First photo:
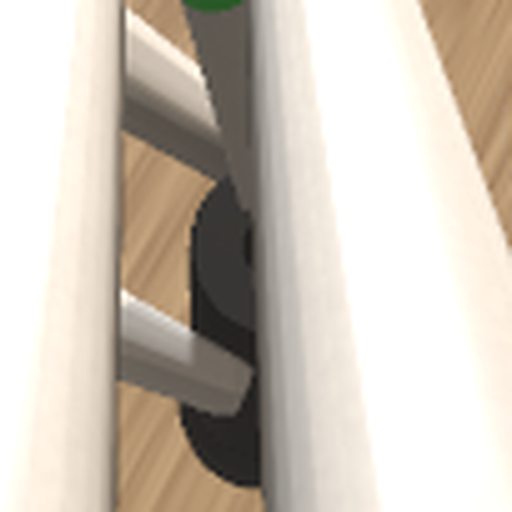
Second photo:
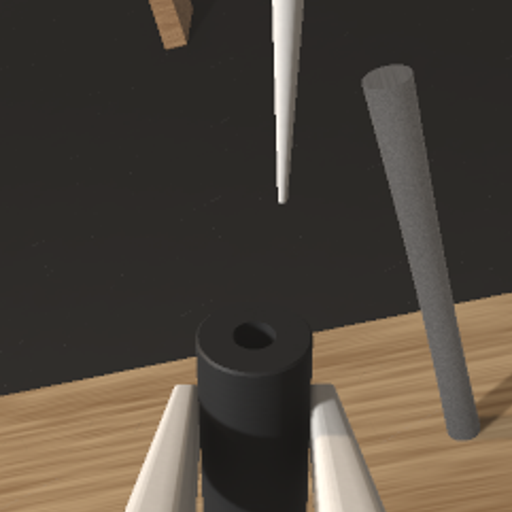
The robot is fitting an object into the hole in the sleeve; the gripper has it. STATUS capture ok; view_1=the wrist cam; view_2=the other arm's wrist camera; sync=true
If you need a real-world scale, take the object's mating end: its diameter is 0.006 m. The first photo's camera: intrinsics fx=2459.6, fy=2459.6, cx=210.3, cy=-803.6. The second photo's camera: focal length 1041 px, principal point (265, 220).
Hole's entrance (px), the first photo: (274, 246)
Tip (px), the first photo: (246, 203)
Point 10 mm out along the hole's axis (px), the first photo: (277, 218)
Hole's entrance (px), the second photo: (254, 335)
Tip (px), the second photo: (282, 200)
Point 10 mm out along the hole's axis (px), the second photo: (254, 279)
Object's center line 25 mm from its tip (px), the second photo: (287, 27)
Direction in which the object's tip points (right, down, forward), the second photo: [-0.01, 0.80, 0.60]
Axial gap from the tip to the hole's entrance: 24.2 mm
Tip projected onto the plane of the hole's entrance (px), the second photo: (280, 342)
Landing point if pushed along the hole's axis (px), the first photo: (242, 274)

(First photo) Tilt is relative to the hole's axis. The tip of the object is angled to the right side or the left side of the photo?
It is angled to the right side.

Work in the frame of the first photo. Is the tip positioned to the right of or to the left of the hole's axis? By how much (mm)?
Left, 3.2 mm

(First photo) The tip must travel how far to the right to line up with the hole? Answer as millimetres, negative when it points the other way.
3.2

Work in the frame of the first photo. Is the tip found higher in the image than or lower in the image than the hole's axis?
Lower

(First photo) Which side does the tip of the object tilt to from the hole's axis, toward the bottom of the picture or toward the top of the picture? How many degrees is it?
Down, 1.2 deg

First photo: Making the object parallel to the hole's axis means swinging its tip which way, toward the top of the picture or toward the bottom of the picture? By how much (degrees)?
Up, 1.2 deg

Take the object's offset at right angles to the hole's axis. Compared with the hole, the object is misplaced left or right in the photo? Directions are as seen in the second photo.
Right

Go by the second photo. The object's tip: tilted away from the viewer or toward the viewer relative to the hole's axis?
Away
